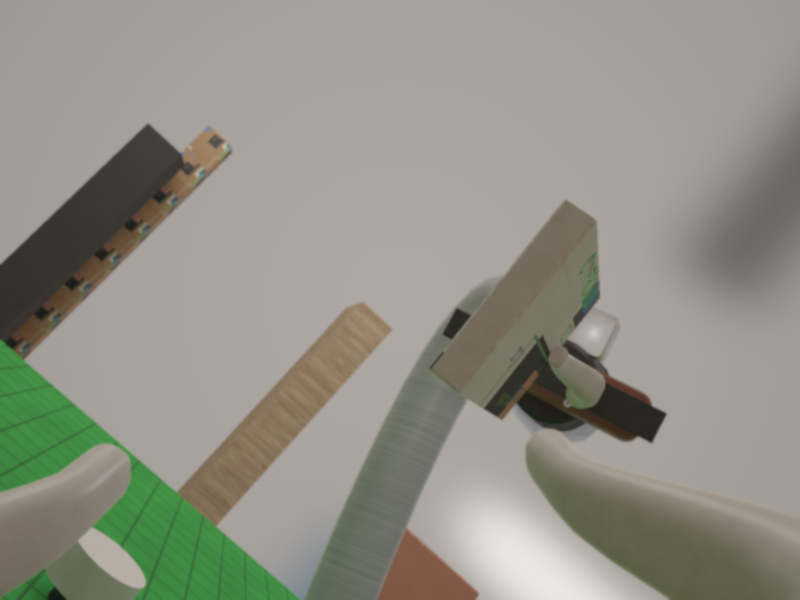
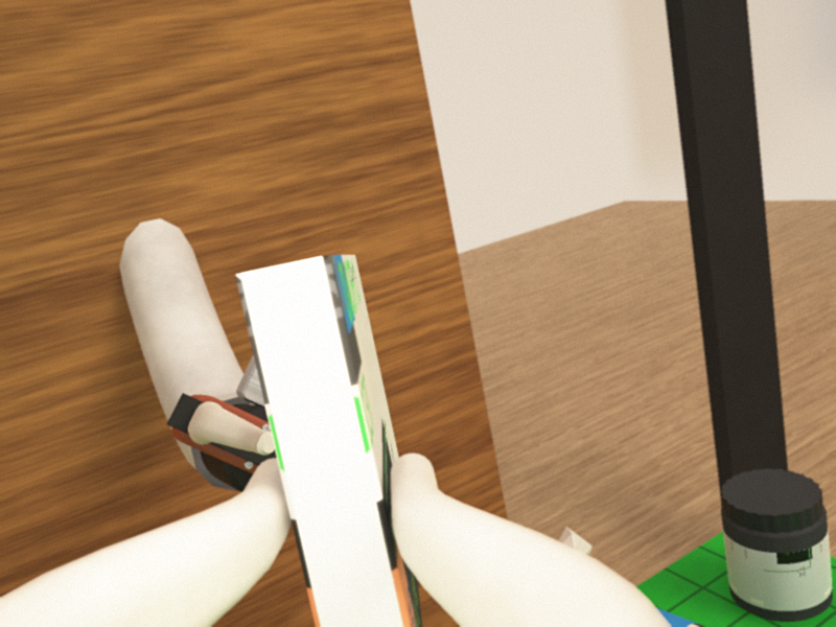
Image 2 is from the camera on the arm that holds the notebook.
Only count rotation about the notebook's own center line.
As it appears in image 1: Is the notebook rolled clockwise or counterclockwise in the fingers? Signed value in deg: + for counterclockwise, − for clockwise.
-11
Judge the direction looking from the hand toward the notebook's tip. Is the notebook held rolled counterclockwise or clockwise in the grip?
counterclockwise
